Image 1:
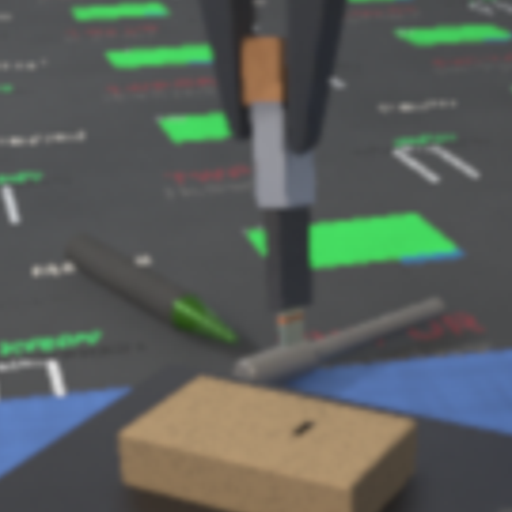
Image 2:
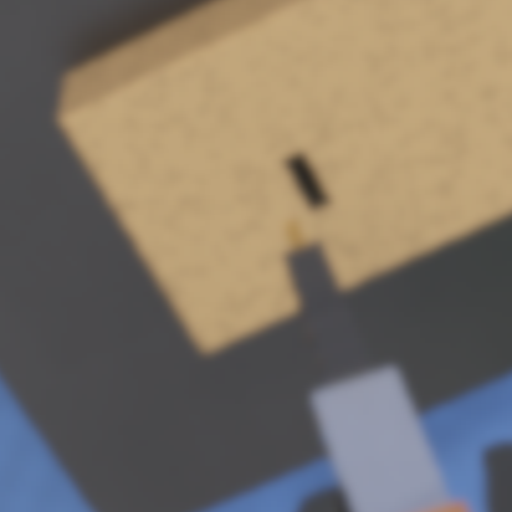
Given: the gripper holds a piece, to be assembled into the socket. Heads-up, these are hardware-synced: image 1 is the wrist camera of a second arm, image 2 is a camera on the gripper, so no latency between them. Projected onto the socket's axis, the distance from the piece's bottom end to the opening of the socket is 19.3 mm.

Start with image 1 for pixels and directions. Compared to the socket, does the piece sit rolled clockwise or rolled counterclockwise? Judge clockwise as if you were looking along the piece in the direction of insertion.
Clockwise
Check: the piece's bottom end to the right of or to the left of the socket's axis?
Left
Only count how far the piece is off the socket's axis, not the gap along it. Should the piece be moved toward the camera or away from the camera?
away from the camera
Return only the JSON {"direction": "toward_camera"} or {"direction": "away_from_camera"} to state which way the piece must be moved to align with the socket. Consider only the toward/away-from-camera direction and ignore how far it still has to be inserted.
{"direction": "away_from_camera"}
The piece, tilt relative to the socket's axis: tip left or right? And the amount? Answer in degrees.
Right, 1.1 deg
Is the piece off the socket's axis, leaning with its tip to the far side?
No
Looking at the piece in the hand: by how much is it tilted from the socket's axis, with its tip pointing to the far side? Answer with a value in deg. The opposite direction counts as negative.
-10.9
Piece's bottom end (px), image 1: (292, 344)
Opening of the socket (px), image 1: (303, 428)
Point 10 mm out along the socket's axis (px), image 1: (302, 381)
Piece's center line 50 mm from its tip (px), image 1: (280, 65)
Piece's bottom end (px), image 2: (296, 243)
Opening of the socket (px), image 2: (307, 181)
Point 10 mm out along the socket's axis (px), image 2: (311, 228)
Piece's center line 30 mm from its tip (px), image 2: (376, 449)
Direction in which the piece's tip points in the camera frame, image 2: [-0.26, -0.54, 0.80]
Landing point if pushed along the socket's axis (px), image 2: (288, 151)
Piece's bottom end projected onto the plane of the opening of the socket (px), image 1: (294, 436)
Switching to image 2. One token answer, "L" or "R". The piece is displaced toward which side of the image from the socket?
L
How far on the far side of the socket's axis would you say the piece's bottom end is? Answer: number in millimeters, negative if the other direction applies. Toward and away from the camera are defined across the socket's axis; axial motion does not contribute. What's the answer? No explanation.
-3
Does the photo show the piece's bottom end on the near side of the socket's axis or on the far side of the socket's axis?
Near side
